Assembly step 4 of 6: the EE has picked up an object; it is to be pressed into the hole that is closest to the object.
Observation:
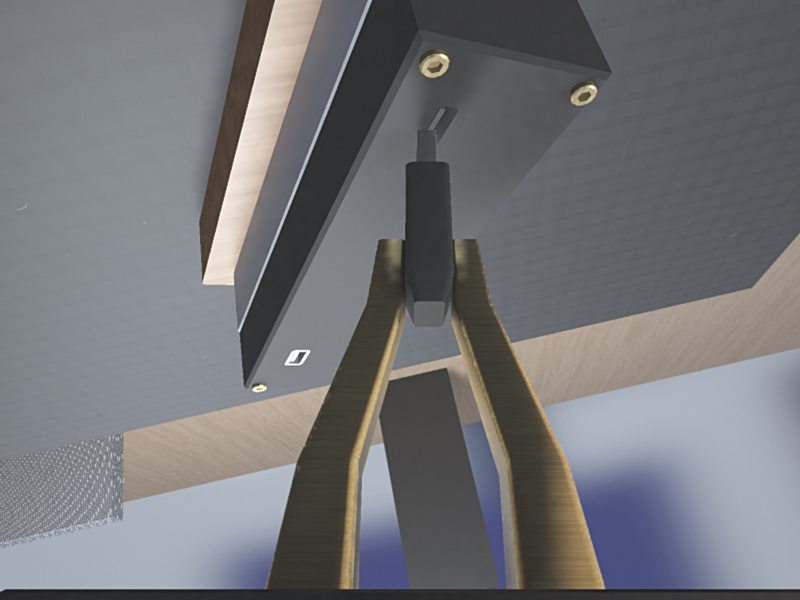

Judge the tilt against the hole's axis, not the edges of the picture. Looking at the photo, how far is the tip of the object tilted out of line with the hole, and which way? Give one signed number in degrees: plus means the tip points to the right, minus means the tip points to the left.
10.4°
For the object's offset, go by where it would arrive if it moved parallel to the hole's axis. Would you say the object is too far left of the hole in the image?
Yes
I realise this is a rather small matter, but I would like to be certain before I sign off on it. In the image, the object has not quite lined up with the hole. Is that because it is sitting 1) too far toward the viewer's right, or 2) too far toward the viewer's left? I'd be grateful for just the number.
2
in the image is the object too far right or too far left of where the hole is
too far left
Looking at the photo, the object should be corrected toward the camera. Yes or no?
Yes
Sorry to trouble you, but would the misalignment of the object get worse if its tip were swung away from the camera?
Yes
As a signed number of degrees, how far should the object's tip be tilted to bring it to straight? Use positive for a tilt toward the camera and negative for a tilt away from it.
+5.3°
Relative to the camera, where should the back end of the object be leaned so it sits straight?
Away from the camera
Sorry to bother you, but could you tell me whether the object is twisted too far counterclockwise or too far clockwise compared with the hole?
Counterclockwise
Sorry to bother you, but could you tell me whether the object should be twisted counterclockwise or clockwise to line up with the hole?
Clockwise
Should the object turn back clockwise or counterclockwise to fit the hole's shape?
clockwise
